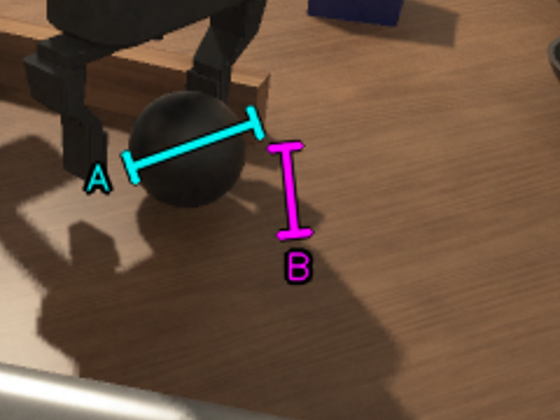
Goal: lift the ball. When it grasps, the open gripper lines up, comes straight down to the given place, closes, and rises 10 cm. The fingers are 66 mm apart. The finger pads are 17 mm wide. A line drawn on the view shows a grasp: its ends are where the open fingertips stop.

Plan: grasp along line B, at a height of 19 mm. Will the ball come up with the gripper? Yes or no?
No
